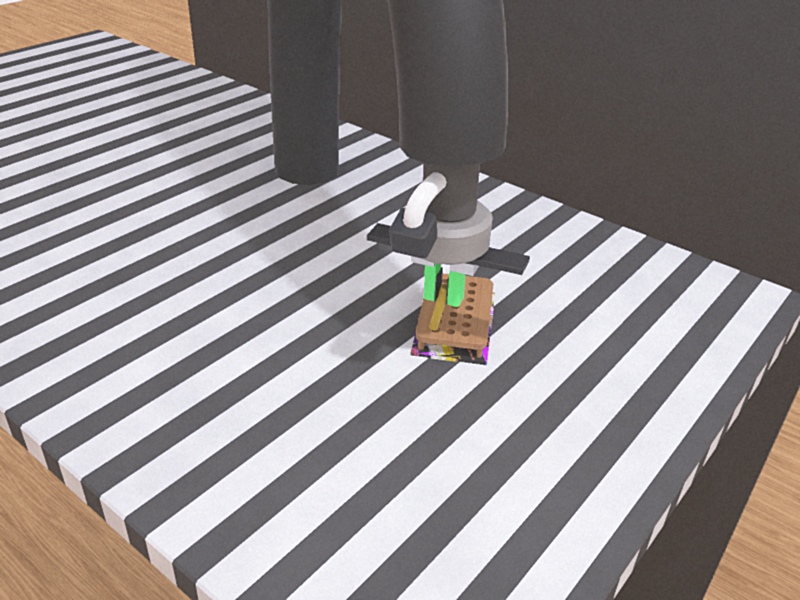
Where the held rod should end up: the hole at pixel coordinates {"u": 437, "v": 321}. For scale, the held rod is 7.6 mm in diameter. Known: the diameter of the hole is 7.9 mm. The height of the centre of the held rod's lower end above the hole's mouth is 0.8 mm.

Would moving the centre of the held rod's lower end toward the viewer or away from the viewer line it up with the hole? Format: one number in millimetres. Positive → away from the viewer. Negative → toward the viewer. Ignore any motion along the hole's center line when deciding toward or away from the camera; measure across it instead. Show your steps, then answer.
Lower end at (433, 327), hole at (437, 321)
Gap along the axis ≈ 0.8 mm
Pushed straight in, it lands at (433, 328)
Its miss has a component of 7.3 px toward the viewer
Scale that way ≈ 0.69 px/mm
Offset = 7.3 / 0.69 = 10.6 mm
Answer: 10.6

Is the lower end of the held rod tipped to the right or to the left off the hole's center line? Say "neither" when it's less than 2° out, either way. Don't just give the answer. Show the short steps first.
Lower end at (433, 327)
30 mm back along its center line: (441, 301)
If it were straight, that would be at (435, 299)
The difference has a component of 5.7 px to the right
At about 1.18 px/mm, that's 5.7 / 1.18 = 4.8 mm
Its top leans asin(4.8 / 30) = 9° that way, so its lower end points to the left
Answer: left
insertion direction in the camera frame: [-0.03, 0.81, 0.59]
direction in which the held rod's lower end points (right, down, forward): [-0.19, 0.76, 0.63]
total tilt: 10°
